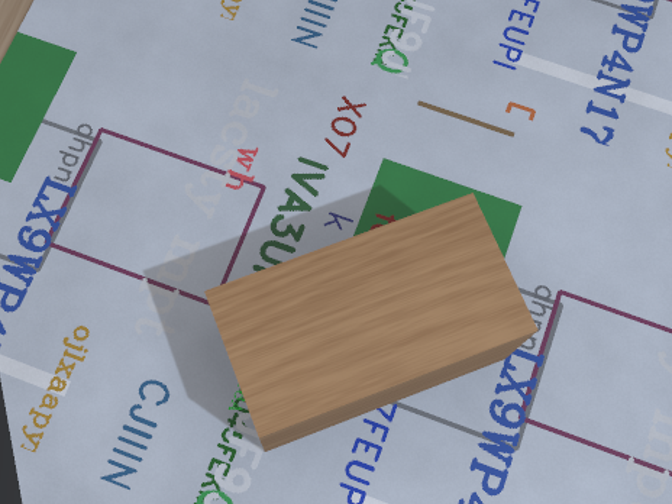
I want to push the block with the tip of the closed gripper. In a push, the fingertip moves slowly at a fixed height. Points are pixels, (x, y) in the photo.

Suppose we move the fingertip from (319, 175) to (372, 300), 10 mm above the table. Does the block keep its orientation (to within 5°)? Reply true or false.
false
